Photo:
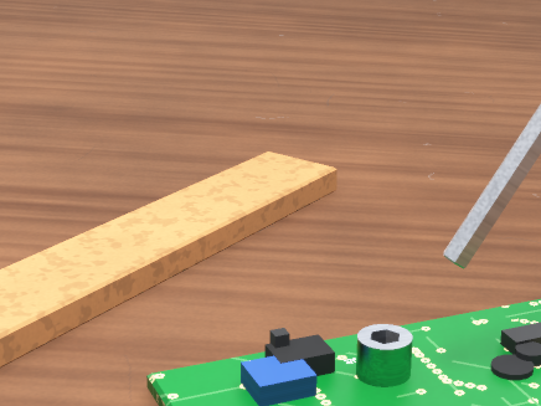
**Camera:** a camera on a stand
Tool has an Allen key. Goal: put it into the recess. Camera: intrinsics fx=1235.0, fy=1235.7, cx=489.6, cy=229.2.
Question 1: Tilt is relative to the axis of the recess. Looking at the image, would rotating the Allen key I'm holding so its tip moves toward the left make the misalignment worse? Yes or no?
Yes
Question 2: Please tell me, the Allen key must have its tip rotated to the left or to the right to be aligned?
To the right.
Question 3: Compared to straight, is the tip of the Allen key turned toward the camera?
Yes
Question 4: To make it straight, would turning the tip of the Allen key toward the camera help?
No
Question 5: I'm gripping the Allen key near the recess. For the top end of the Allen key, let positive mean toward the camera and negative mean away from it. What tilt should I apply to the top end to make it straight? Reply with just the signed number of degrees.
17
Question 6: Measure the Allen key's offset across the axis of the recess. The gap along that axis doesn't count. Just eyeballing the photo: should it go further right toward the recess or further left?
It should go further left.
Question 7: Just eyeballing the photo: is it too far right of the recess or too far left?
It's too far right.
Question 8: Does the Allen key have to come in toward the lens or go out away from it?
in
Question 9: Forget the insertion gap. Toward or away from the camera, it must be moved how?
Toward the camera
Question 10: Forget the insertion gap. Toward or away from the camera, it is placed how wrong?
Too far away from the camera
